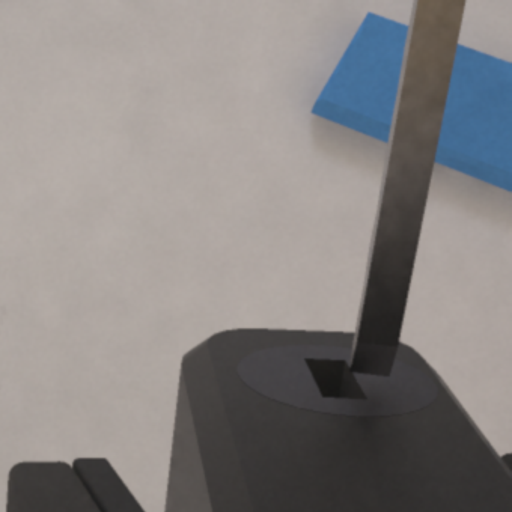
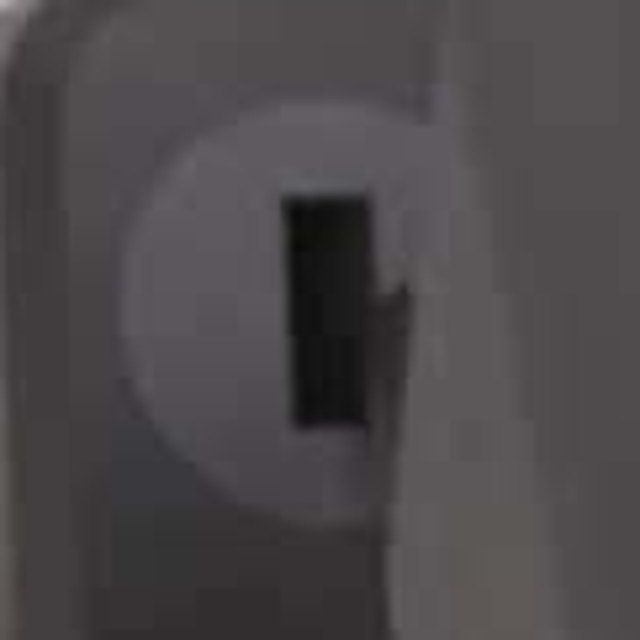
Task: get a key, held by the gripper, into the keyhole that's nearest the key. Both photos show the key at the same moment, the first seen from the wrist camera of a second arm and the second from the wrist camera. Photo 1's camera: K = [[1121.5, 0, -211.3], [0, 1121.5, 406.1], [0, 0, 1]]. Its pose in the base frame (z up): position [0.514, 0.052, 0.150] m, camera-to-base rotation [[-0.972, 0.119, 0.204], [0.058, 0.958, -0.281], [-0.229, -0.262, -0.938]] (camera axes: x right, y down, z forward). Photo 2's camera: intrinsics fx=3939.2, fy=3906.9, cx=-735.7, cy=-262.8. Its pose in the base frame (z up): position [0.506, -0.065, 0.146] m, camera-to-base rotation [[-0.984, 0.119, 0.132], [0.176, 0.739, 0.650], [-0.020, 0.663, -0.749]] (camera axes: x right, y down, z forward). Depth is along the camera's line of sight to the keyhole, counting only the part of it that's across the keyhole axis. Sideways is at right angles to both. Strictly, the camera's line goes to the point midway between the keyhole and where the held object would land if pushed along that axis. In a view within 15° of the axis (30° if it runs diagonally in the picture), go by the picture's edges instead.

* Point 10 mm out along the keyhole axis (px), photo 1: [358, 239]
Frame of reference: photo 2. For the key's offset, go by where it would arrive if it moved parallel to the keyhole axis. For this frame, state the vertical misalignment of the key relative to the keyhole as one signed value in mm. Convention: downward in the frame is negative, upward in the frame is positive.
-1.3 mm
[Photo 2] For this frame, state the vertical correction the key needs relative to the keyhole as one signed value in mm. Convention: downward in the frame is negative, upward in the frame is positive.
+1.3 mm
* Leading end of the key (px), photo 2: [406, 350]
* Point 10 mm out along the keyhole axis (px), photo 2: [430, 305]
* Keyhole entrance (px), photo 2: [331, 311]
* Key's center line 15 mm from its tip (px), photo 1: [410, 147]
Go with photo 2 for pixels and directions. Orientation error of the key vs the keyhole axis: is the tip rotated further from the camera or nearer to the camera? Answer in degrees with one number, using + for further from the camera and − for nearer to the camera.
0
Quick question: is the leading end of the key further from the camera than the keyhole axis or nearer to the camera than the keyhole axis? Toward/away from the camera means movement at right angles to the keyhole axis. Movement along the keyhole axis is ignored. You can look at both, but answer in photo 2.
Further
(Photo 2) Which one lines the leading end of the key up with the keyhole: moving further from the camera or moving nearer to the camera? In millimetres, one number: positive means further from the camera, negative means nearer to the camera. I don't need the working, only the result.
-1.7
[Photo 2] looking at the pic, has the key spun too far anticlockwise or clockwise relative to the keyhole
clockwise
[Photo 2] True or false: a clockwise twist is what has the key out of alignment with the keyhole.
True
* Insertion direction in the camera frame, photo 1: [0.04, 0.91, 0.41]
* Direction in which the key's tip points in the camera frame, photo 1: [0.04, 0.91, 0.41]
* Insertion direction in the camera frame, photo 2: [0.00, 0.16, 0.99]
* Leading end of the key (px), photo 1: [369, 369]
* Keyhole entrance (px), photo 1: [334, 378]
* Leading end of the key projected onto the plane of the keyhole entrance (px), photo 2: [393, 350]
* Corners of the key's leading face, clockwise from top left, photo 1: [349, 361], [389, 366], [389, 376], [349, 372]
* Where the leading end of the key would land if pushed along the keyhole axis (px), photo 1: [366, 386]
